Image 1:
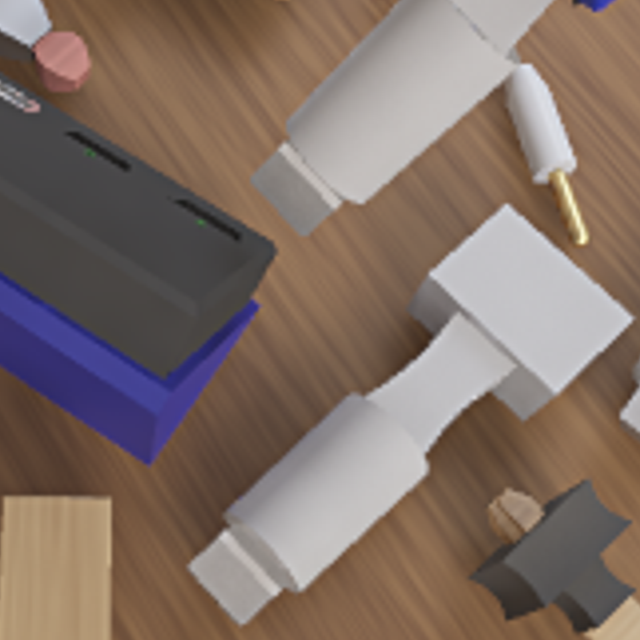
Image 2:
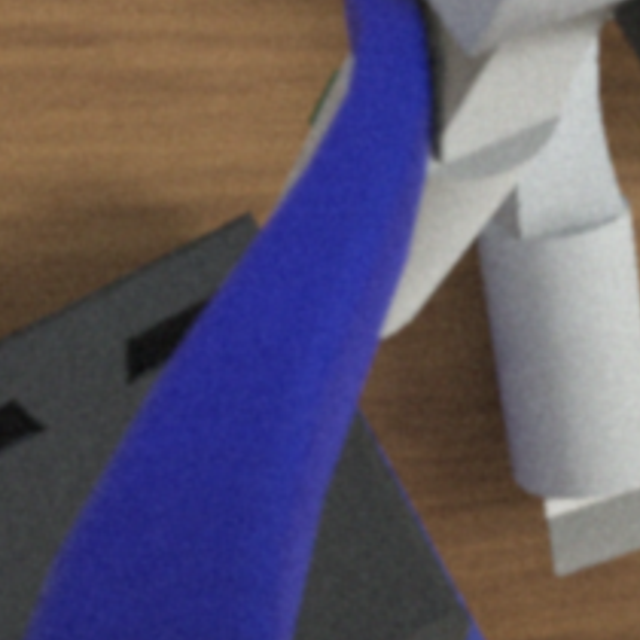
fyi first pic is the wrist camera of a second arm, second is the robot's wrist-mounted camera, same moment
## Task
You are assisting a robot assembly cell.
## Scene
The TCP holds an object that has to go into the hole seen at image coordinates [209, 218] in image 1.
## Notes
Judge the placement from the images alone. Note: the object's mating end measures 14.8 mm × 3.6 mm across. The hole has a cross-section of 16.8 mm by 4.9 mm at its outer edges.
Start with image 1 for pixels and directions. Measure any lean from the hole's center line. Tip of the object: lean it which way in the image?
Right

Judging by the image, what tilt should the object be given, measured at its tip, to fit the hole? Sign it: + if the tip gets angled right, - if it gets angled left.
16°

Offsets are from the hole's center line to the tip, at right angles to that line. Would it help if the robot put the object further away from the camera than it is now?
Yes

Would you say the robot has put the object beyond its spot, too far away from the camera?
No

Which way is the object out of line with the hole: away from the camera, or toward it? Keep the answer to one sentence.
It is out of line toward the camera.

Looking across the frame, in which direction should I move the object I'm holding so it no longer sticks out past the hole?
To the left.

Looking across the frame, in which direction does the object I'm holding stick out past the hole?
To the right.

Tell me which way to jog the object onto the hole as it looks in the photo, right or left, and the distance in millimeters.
Left, 10.7 millimeters

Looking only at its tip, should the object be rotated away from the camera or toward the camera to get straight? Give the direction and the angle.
Toward the camera, 7°
